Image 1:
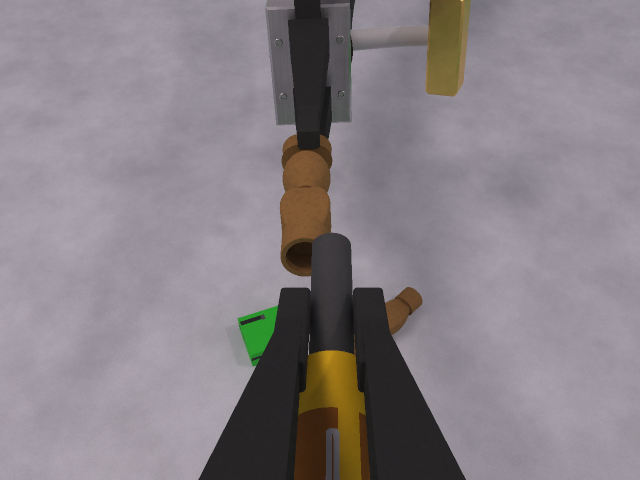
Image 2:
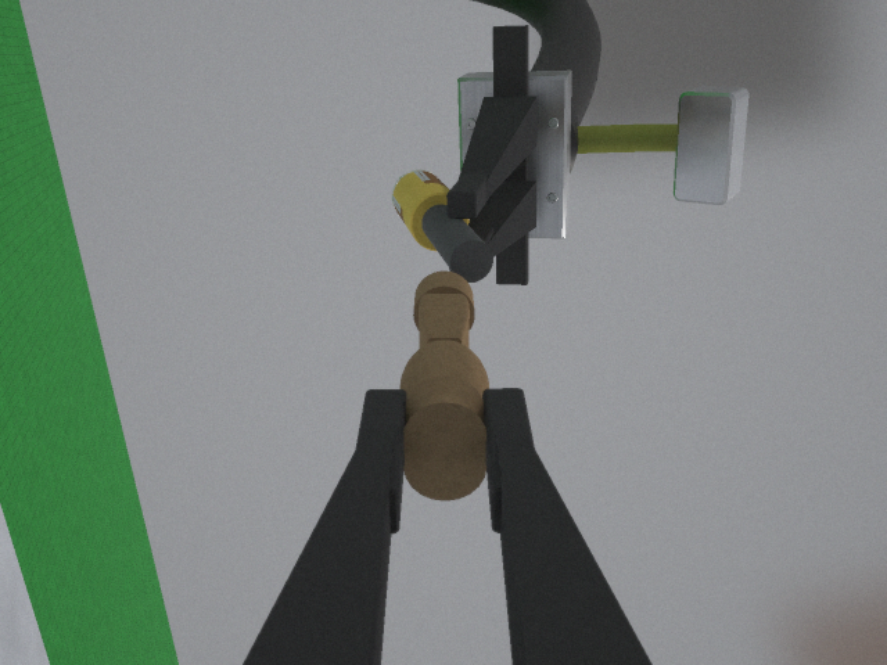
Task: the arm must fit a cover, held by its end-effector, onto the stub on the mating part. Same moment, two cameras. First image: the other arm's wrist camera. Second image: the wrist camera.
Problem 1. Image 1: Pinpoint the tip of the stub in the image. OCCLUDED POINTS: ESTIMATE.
[331, 246]
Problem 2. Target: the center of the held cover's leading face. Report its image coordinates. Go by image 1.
[305, 257]
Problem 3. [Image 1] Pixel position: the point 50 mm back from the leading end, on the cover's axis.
[306, 185]
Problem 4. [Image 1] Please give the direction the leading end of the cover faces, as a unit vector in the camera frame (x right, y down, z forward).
[0.01, 0.57, -0.82]
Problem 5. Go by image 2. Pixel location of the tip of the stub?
[472, 261]
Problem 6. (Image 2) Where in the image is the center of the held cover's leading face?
[444, 298]
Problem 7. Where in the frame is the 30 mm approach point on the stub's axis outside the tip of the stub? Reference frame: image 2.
[499, 295]
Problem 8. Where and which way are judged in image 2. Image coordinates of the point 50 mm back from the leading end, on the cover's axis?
[444, 376]
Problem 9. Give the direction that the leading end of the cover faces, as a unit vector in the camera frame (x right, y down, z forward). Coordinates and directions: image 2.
[0.00, -0.41, 0.91]
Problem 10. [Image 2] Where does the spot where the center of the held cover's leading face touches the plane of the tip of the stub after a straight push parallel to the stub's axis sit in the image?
[441, 294]
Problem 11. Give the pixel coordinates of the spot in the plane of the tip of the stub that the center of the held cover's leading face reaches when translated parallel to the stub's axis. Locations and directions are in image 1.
[304, 264]
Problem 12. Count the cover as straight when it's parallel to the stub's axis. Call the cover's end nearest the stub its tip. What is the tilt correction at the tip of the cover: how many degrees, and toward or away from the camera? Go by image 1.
11.8° away from the camera
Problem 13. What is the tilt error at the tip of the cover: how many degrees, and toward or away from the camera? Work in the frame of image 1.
11.8° toward the camera
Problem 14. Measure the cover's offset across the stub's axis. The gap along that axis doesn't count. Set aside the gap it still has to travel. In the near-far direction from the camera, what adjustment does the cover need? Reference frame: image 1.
Move it nearer the camera.
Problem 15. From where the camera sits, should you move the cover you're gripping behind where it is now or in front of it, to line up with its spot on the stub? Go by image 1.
In front
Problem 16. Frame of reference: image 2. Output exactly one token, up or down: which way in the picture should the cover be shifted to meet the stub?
up
